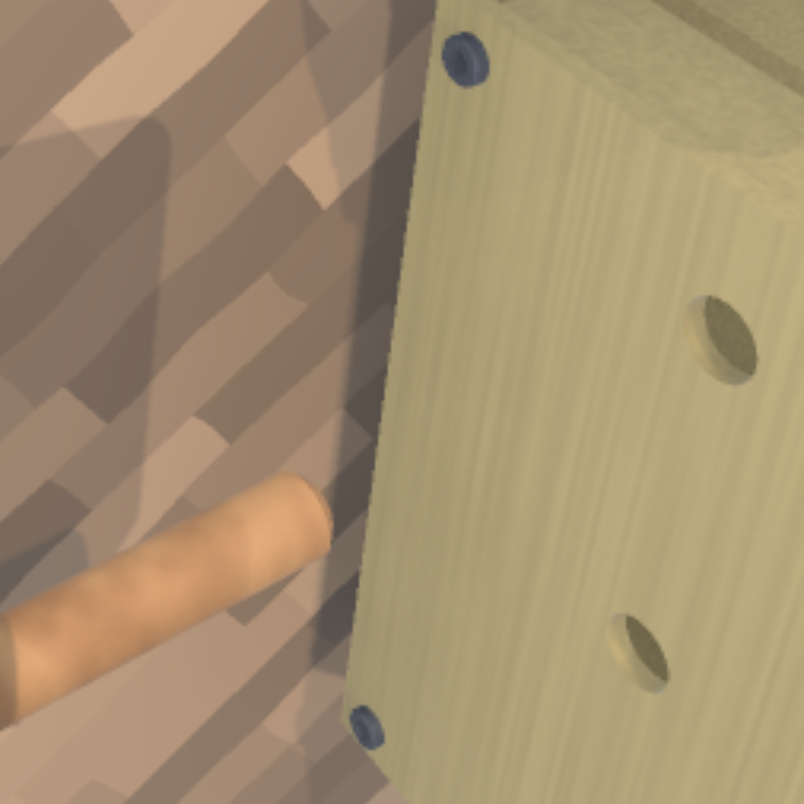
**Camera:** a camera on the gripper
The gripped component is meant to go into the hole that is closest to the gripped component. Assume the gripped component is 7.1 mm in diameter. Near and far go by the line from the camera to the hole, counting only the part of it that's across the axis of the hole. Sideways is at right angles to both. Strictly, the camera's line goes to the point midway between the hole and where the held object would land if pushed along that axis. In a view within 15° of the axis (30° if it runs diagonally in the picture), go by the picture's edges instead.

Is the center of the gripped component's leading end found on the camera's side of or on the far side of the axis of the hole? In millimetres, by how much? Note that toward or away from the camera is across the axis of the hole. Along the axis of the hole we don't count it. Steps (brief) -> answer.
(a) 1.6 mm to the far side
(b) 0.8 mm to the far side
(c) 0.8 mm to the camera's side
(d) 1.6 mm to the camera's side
Tip at x=313, y=507, hole at x=719, y=340
Gap along the axis ≈ 40.6 mm
Pushed straight in, it lands at x=699, y=329
Its miss has a component of 12.0 px away from the camera
Scale that way ≈ 7.66 px/mm
Offset = 12.0 / 7.66 = 1.6 mm
Answer: a
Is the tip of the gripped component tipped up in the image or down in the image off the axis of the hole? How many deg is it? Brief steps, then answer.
Tip at x=313, y=507
20 mm back along its center line: x=94, y=622
If it were straight, that would be at x=88, y=610
The difference has a component of 13.0 px down in the image
At about 14.43 px/mm, that's 13.0 / 14.43 = 0.9 mm
Its rear end leans asin(0.9 / 20) = 3° that way, so its tip points up in the image
Answer: 3 deg up
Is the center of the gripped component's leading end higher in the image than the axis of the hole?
yes
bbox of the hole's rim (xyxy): [683, 295, 756, 385]
